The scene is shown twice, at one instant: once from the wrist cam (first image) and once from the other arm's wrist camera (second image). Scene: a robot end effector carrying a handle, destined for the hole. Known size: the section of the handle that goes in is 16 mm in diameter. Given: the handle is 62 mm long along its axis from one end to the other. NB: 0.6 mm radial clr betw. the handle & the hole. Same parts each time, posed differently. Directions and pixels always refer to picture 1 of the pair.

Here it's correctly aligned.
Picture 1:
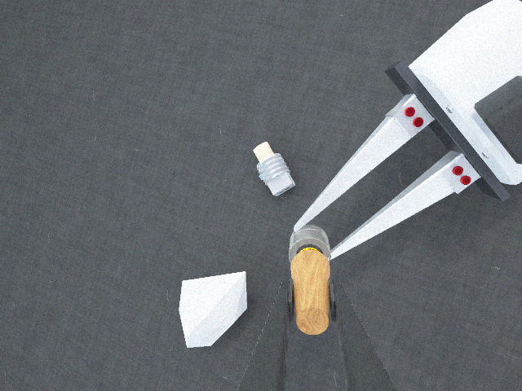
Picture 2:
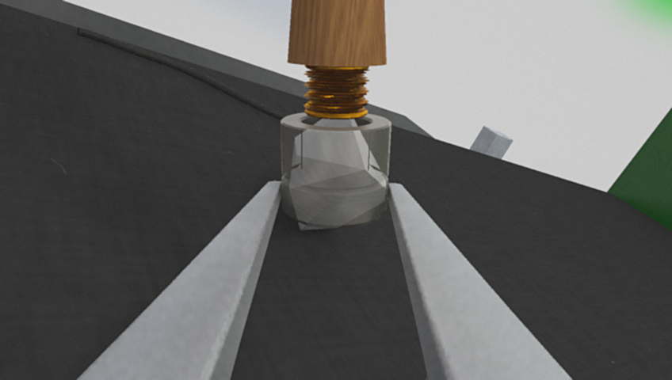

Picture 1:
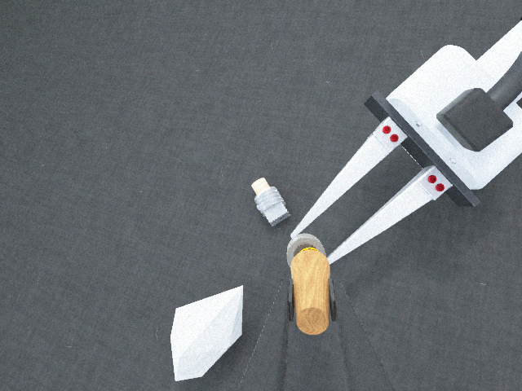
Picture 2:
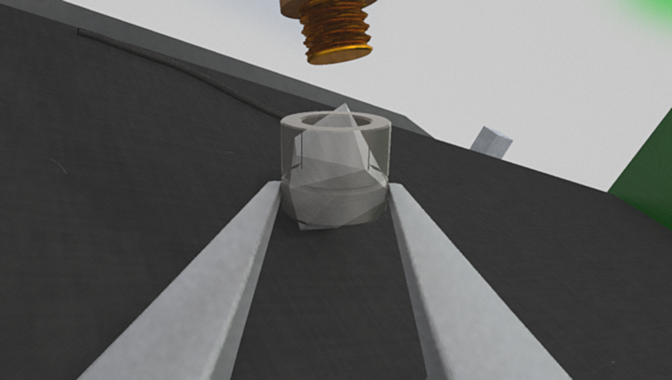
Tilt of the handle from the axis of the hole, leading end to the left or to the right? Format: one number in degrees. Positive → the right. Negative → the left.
2

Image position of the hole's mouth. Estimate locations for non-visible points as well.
(306, 256)
